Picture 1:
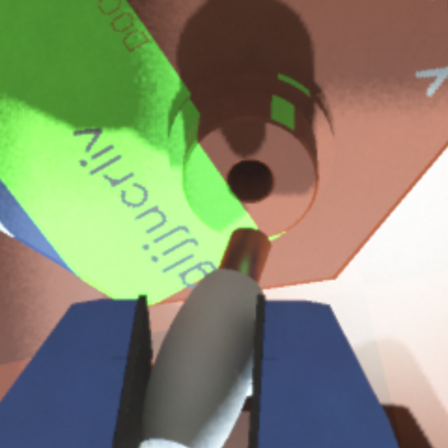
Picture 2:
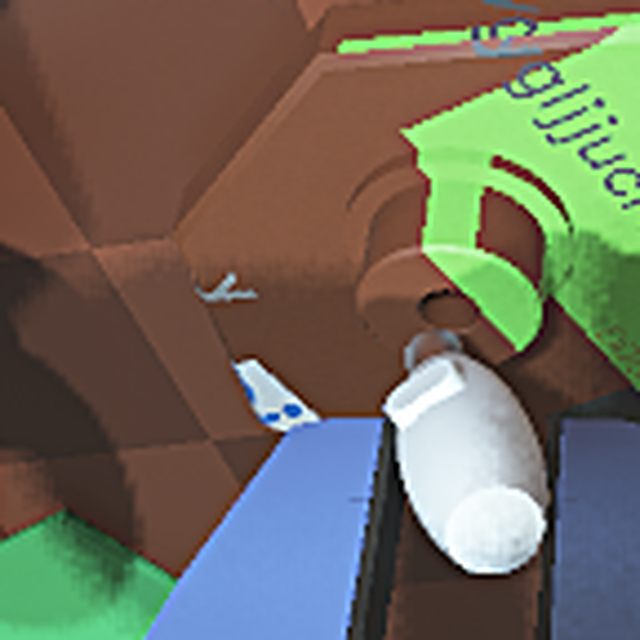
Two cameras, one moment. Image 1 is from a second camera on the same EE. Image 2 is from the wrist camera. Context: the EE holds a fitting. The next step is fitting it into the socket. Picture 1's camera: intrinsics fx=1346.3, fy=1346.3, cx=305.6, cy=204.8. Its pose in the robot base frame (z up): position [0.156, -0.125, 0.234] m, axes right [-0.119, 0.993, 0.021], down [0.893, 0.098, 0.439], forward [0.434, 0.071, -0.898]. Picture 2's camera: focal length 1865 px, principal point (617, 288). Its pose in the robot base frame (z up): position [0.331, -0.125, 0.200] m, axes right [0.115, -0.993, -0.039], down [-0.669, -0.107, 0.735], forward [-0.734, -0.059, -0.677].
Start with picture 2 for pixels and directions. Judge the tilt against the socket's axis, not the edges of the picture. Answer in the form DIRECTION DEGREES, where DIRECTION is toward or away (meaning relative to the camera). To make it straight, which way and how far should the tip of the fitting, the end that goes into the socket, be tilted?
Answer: toward 26
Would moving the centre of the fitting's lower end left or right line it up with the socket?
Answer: right
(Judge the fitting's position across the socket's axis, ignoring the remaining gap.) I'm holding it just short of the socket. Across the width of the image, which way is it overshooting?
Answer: To the left.
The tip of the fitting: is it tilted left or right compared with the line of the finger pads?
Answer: left
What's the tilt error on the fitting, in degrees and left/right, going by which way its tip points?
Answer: 12° left
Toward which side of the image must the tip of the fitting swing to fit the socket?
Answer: Right
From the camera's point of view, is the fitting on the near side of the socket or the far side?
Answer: The near side.
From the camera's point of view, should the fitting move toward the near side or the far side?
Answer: Toward the far side.
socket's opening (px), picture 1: (250, 180)
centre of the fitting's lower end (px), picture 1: (251, 239)
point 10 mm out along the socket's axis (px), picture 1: (248, 222)
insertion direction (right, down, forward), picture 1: [-0.02, -0.44, 0.90]
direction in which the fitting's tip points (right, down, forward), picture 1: [0.25, -0.74, 0.62]
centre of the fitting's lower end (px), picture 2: (434, 355)
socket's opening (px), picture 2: (449, 312)
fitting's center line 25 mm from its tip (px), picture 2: (490, 518)
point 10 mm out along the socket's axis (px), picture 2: (436, 409)
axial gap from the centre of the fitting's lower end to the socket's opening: 0.74 cm
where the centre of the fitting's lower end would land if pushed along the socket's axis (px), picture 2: (444, 284)
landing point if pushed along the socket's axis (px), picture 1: (252, 208)
